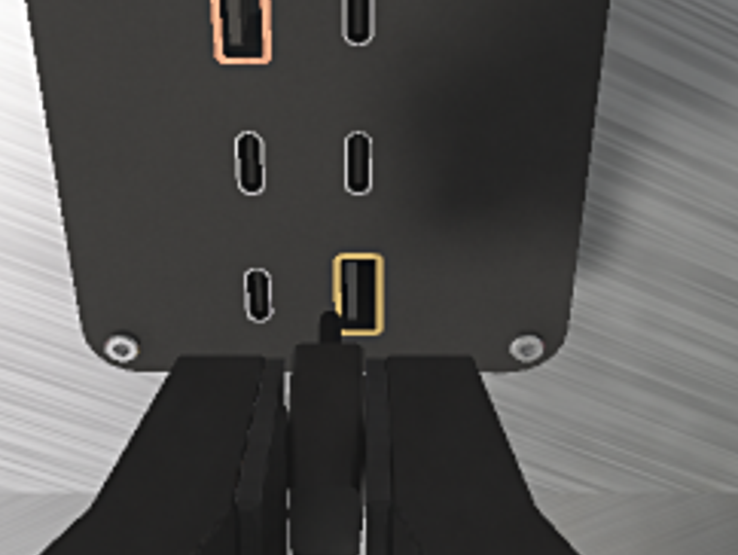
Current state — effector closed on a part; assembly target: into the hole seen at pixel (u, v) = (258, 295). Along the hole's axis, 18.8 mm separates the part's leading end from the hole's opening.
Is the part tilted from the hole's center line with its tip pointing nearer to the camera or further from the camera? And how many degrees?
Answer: 0 deg
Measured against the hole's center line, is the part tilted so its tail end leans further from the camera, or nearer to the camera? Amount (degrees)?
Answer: 0 deg
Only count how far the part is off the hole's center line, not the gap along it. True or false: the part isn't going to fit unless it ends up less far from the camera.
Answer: False
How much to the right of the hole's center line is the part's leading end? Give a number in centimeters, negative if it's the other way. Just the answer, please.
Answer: 0.9
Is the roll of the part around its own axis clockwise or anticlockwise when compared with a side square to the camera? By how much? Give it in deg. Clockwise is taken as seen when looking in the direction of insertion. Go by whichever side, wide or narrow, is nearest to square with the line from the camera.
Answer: Anticlockwise, 2 deg
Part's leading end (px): [331, 337]
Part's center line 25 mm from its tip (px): [324, 522]
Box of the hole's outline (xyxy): [246, 270, 269, 319]
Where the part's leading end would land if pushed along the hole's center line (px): [335, 236]
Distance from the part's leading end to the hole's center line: 1.4 cm
